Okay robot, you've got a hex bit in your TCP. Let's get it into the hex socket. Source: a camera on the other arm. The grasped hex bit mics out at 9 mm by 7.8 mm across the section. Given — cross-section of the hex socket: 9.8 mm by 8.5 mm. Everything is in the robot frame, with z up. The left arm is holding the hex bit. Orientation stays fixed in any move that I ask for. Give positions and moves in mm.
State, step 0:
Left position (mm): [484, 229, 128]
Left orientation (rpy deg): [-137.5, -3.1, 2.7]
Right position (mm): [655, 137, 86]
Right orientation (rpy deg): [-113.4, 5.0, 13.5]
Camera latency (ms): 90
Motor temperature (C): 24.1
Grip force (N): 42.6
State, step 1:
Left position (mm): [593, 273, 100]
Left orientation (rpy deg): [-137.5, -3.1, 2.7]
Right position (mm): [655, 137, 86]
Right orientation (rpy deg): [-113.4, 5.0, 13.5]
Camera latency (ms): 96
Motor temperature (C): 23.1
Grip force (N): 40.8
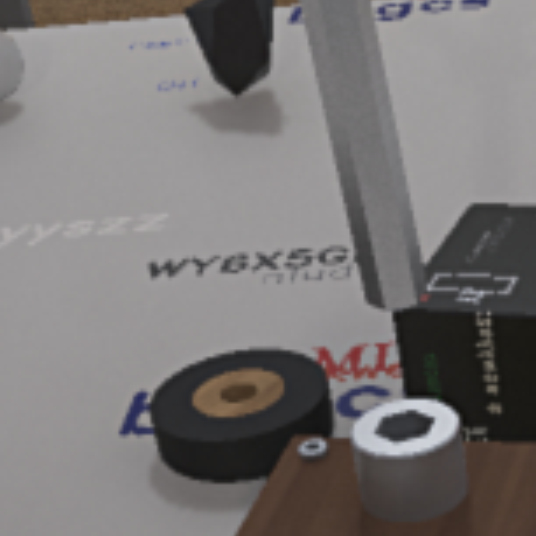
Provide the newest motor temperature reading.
23.1 C

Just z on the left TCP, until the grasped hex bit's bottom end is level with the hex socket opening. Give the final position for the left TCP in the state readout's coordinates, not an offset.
[593, 273, 77]

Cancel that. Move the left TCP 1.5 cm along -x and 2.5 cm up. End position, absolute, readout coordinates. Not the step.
[578, 273, 125]
